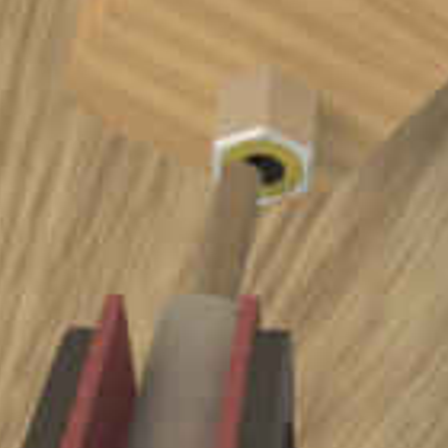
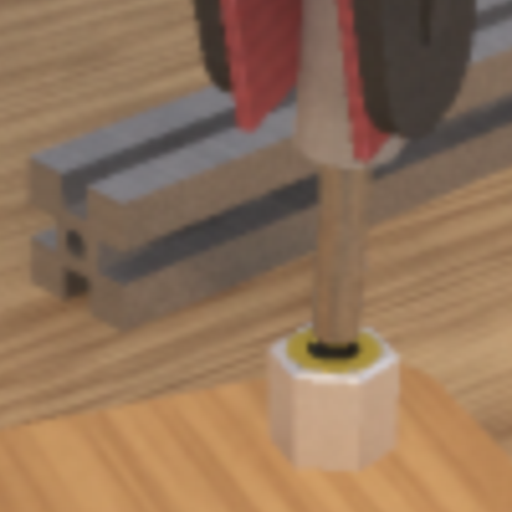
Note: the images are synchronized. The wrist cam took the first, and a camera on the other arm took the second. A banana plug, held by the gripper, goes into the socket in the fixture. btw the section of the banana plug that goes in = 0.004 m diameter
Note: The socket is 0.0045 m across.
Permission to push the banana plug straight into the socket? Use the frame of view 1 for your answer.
No. Swing the banana plug's rear end 3.7 deg to the right, pivoting on its tip. Shift the banana plug 1.8 mm to the right and 2.2 mm further from the camera. Then push it straight in.
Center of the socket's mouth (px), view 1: (261, 169)
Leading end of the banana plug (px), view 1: (241, 172)
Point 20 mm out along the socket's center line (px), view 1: (243, 342)
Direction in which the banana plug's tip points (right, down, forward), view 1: [0.08, -0.71, 0.70]
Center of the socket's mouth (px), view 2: (334, 349)
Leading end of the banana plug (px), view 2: (335, 337)
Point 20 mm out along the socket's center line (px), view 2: (337, 128)
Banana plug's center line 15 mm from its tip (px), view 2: (345, 175)
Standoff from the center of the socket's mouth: 2.7 mm
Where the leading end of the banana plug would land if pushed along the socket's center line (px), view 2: (335, 366)
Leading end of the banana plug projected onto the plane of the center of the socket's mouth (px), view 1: (244, 151)
